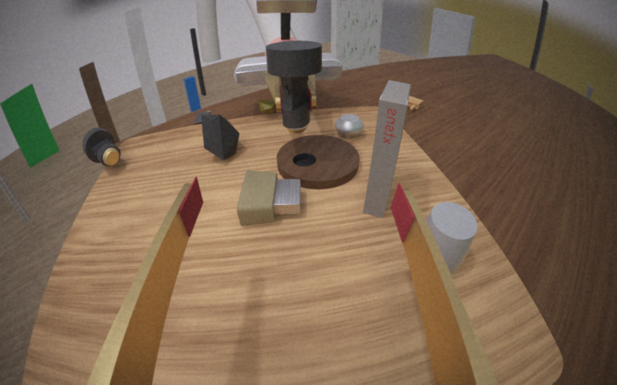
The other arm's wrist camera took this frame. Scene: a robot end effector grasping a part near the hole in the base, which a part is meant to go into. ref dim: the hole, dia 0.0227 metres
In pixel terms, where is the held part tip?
[296, 129]
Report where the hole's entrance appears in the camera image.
[304, 159]
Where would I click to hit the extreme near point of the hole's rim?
[304, 166]
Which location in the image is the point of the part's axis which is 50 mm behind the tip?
[294, 78]
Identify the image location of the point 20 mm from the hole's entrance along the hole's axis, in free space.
[303, 141]
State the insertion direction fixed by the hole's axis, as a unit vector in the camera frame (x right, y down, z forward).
[0.02, 0.75, 0.66]
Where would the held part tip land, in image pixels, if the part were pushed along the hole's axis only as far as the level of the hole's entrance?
[298, 155]
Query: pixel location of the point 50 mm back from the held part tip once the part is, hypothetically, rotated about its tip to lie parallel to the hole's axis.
[294, 78]
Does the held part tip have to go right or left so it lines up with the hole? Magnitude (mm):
Right, 6.2 mm
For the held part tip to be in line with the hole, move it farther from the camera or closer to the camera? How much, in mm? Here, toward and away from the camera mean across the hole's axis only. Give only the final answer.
Closer, 7.9 mm
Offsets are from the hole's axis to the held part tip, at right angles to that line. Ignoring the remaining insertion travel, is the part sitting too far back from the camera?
Yes.
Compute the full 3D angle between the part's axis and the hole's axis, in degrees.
1°
